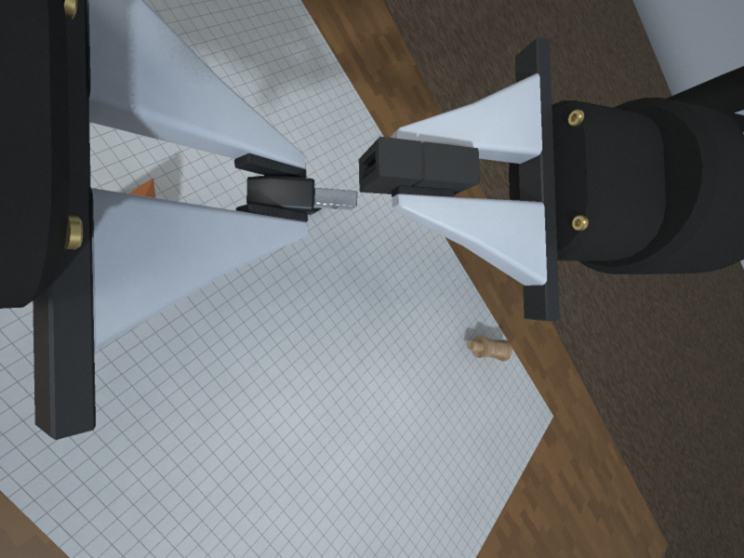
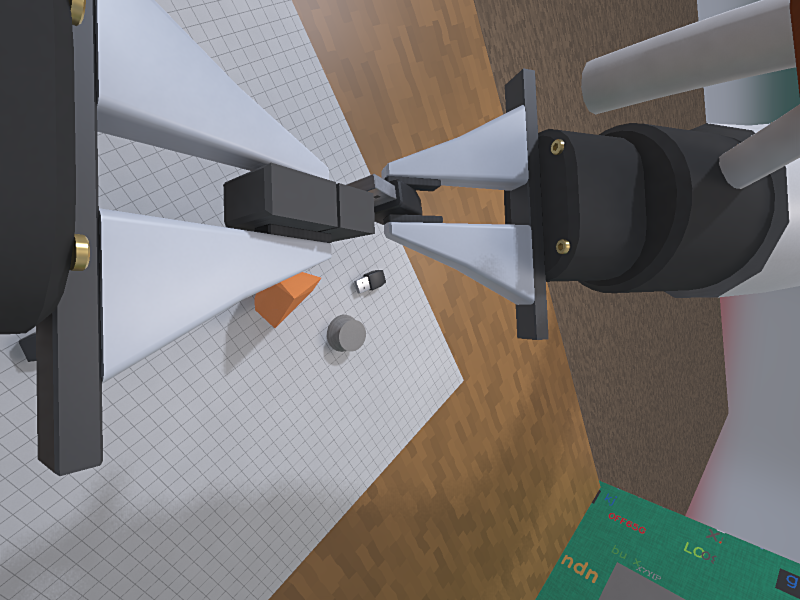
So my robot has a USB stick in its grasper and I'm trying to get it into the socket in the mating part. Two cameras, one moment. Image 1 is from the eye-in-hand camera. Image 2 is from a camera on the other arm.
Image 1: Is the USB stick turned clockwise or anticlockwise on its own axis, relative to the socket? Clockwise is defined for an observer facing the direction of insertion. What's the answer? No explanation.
clockwise
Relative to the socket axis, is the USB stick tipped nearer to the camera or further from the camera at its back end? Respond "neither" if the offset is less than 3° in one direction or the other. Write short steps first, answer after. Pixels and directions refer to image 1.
If it were straight, the USB stick would be seen about 73° from end-on
It's seen about 83° from end-on
Its back end leans 83 - 73 = 10° further from the camera, so its tip points nearer to the camera
Answer: further
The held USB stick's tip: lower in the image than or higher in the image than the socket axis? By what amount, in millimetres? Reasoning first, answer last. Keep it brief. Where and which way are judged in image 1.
Tip at (354, 201), socket at (368, 166)
Gap along the axis ≈ 4.2 mm
Pushed straight in, it lands at (368, 201)
Its miss has a component of 35.4 px toward the bottom of the picture
Scale that way ≈ 3.46 px/mm
Offset = 35.4 / 3.46 = 10.2 mm
Answer: lower, 10.2 mm
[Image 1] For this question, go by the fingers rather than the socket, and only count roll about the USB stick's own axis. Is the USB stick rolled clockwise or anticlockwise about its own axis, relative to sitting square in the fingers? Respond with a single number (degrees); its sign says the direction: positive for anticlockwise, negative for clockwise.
-7
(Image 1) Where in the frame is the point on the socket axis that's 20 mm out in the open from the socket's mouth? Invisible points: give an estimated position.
(300, 160)
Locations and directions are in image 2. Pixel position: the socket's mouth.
(350, 219)
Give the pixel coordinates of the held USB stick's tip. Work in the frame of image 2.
(358, 186)
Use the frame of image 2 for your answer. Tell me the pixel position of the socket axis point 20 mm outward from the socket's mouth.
(395, 228)
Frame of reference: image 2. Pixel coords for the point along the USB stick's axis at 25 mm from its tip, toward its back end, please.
(399, 208)
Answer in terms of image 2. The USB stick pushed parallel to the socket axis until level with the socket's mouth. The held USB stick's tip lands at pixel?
(347, 183)
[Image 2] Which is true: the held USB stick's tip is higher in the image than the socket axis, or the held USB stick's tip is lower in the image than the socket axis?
higher
